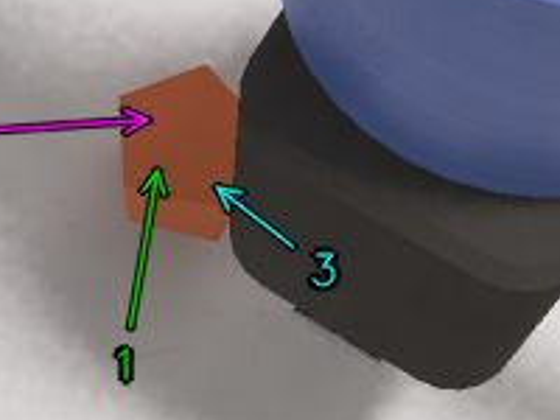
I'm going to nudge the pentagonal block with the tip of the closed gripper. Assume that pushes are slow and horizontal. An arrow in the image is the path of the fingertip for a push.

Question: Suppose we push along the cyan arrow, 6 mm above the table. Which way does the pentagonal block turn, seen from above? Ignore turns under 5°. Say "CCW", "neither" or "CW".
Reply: neither
